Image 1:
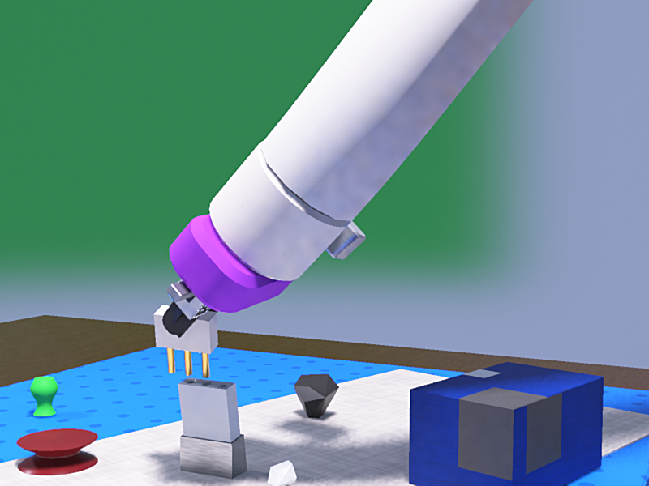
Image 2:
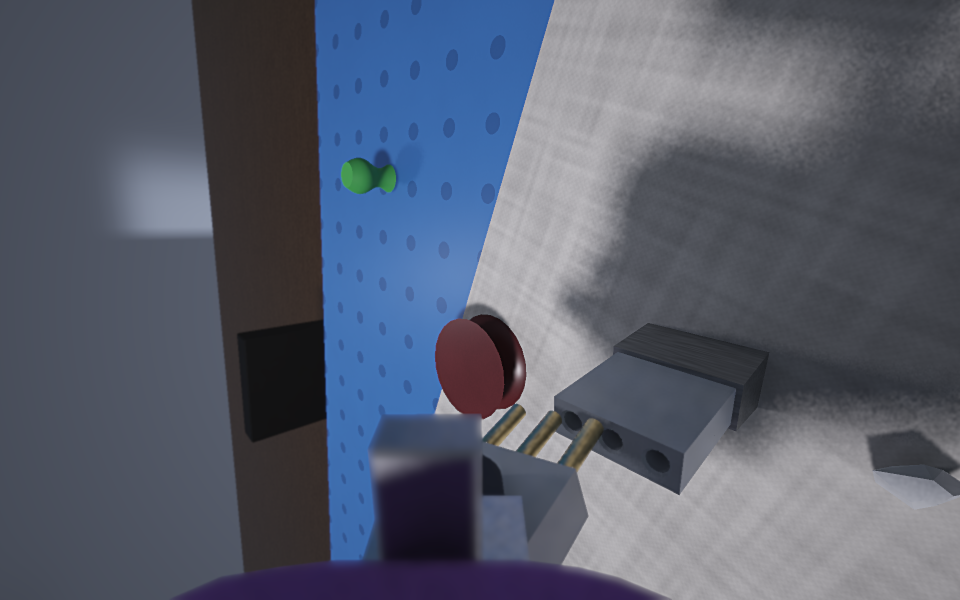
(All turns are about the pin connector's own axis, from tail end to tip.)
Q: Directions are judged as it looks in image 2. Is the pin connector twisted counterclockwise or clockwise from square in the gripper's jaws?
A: counterclockwise
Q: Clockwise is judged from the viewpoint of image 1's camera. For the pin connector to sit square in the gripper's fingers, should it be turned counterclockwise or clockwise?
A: clockwise
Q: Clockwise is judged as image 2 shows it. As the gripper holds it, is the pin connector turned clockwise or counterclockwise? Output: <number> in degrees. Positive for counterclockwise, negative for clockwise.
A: 11
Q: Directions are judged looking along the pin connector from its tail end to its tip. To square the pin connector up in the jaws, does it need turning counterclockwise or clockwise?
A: clockwise
